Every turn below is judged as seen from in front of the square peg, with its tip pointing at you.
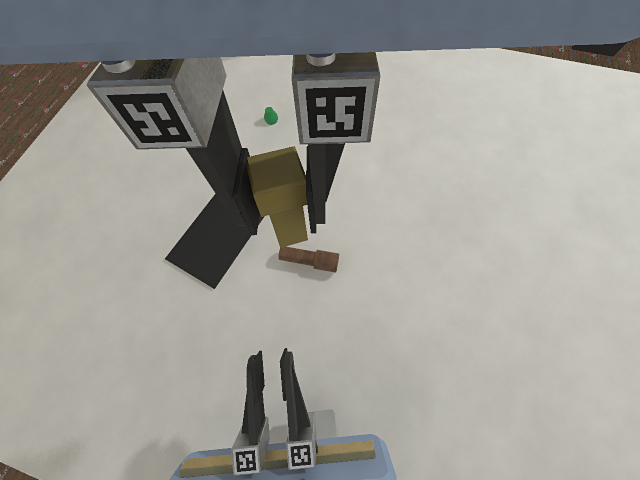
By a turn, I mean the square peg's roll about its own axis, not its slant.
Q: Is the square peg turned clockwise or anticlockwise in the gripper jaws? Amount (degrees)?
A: Clockwise, 16°
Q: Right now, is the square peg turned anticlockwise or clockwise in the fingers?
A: Clockwise
